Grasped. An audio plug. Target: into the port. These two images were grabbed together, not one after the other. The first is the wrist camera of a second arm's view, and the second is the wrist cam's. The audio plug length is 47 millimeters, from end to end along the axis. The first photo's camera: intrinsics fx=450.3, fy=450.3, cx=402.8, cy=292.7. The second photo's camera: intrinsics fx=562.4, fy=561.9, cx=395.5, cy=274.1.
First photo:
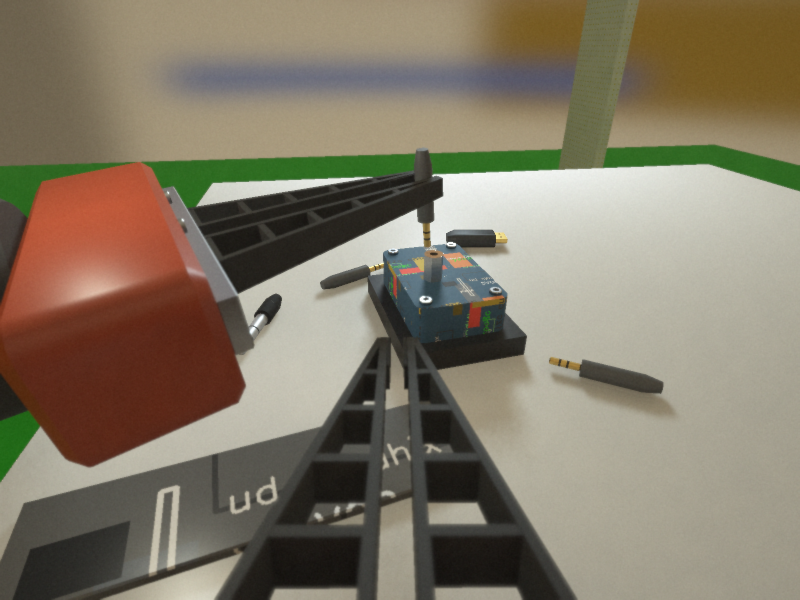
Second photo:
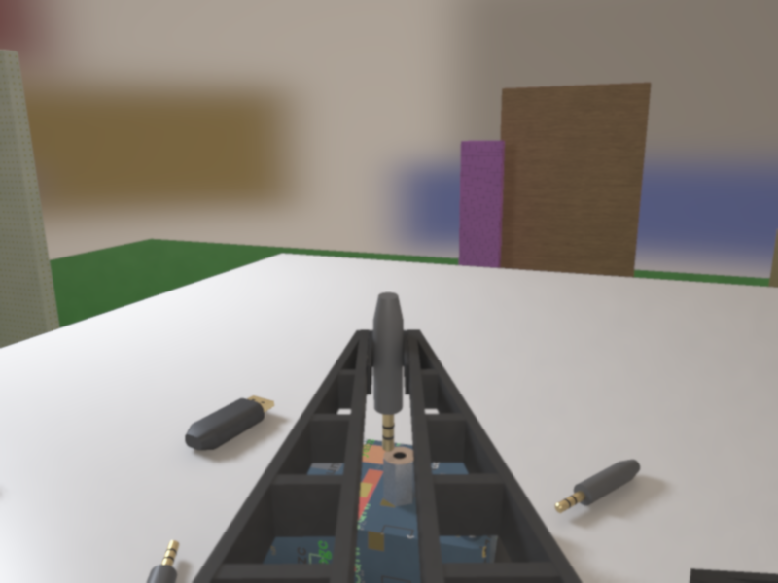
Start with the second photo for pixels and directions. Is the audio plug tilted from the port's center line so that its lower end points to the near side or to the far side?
Far side
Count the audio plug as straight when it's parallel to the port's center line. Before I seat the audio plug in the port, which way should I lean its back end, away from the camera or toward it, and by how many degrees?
Away from the camera, by 6.2 degrees.
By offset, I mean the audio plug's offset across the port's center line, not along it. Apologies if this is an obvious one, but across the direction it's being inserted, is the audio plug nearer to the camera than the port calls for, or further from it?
nearer
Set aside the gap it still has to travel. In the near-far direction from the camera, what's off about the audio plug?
It's too near the camera.
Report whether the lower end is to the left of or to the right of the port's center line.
Left
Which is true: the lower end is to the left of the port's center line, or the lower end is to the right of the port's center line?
Left
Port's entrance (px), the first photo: (433, 254)
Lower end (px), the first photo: (427, 246)
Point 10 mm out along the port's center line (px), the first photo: (434, 234)
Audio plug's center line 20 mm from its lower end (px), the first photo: (425, 208)
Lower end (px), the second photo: (388, 449)
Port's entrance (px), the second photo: (399, 455)
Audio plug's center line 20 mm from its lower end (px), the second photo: (388, 388)
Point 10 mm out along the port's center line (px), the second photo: (399, 424)
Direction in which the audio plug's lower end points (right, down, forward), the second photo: [0.00, 0.94, 0.33]
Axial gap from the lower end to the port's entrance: 3.1 mm
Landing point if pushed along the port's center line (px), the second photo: (388, 458)
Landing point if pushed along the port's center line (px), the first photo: (427, 252)
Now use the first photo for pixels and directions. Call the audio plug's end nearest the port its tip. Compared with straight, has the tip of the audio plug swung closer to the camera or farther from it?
farther
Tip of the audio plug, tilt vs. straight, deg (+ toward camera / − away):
-4.1°
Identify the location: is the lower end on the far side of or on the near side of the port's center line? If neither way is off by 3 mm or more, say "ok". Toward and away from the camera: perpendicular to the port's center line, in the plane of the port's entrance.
ok
